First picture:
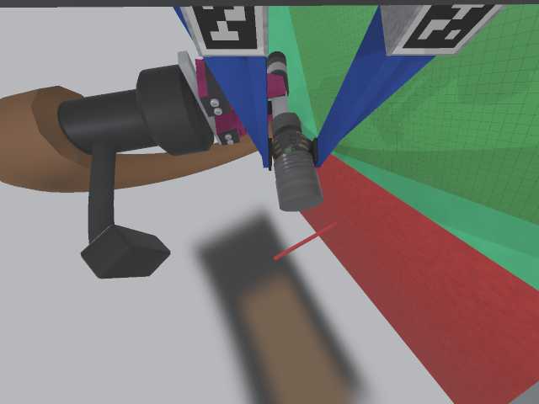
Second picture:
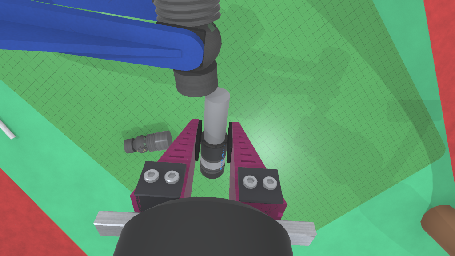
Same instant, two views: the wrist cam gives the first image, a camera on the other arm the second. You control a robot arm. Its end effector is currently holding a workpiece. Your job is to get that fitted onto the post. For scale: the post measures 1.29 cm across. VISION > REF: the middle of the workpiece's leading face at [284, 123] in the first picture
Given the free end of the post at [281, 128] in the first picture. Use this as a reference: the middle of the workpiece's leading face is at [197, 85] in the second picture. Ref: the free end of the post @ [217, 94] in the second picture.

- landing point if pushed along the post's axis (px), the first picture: [284, 119]
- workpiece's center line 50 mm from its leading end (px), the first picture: [297, 184]
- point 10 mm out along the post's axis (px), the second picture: [218, 78]

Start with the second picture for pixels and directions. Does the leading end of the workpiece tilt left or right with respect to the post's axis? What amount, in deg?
right, 6 deg
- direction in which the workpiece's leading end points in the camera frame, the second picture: [0.02, 0.74, 0.67]
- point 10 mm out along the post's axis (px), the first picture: [282, 139]
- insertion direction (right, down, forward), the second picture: [-0.09, 0.68, 0.73]
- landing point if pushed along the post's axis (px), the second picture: [197, 91]
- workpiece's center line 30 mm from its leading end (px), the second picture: [190, 24]

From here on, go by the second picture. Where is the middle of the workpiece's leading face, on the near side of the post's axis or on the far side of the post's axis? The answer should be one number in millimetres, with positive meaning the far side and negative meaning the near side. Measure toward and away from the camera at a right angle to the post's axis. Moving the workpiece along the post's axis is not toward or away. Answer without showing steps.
2

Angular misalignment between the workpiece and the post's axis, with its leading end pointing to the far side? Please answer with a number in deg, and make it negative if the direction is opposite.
-5

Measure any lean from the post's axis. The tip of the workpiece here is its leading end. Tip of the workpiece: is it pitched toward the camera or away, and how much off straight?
Toward, 5°

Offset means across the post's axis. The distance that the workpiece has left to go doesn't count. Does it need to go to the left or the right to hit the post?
right

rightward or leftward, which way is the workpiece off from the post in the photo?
leftward

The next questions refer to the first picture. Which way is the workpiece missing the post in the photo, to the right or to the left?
It's missing it to the right.

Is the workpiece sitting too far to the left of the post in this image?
No

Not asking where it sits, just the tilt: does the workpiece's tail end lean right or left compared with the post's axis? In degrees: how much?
right, 5 deg

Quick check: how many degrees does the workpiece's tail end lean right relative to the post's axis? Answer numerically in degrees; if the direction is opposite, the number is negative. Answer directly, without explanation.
5
